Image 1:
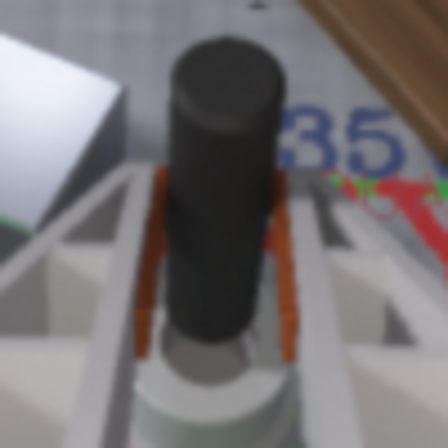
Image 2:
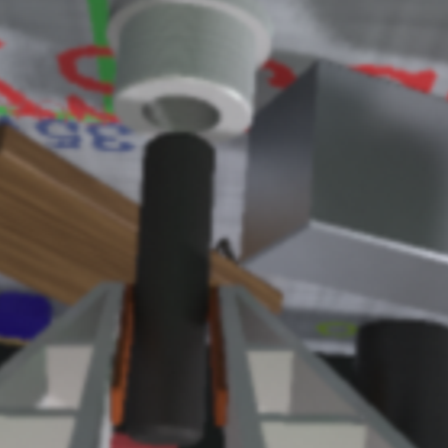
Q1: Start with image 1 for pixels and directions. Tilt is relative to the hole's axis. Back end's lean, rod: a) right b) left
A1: b
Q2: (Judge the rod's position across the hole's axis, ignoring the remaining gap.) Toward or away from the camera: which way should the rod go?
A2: Toward the camera
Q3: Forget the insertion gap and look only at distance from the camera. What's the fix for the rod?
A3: Move it toward the camera.
